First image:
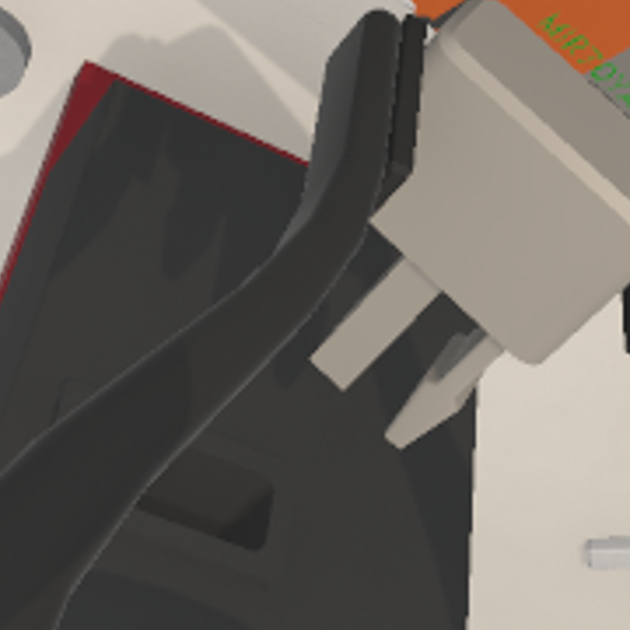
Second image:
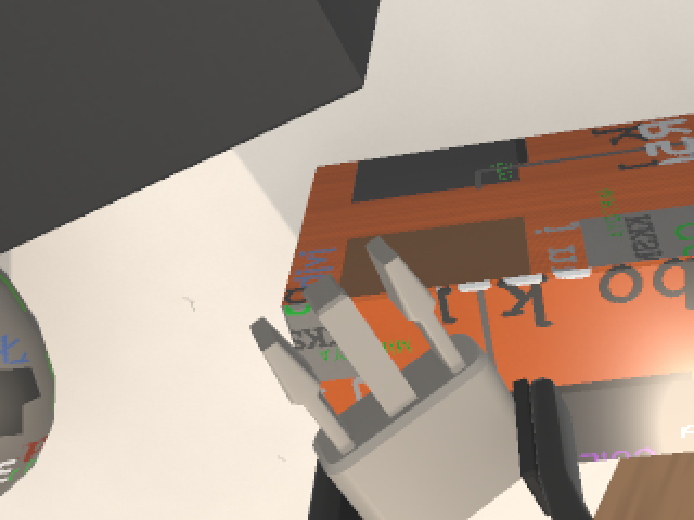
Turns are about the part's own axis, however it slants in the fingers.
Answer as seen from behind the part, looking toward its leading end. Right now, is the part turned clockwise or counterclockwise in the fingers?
clockwise

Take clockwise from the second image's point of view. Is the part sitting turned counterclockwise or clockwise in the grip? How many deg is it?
counterclockwise, 26 degrees

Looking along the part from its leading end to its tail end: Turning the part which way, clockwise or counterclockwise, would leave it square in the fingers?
clockwise

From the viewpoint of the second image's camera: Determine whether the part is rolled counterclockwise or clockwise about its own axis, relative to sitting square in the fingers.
counterclockwise
